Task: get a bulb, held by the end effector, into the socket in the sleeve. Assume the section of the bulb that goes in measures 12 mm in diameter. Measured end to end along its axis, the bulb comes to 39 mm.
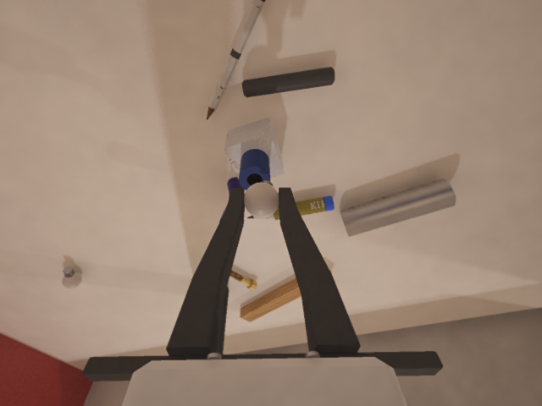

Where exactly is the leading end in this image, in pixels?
(266, 187)
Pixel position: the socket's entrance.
(254, 180)
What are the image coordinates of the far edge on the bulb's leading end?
(265, 193)
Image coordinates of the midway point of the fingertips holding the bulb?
(261, 196)
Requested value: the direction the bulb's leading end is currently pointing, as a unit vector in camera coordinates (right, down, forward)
[0.13, -0.41, 0.90]
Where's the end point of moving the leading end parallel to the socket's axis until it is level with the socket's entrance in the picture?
(265, 180)
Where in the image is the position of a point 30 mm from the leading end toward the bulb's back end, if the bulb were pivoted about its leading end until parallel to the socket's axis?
(267, 211)
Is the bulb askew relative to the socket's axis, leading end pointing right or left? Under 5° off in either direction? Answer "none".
Right
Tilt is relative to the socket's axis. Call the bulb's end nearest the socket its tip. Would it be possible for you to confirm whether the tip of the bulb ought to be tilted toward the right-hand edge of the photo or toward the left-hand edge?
It ought to be tilted toward the left-hand edge.
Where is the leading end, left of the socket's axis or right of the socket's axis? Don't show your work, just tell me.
Right
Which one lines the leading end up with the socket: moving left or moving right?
Left
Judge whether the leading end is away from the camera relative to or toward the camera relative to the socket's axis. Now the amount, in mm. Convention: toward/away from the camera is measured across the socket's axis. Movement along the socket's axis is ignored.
Away, 1 mm
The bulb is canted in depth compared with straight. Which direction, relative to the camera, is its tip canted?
Away from the camera
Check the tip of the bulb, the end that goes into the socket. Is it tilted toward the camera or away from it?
Away from it
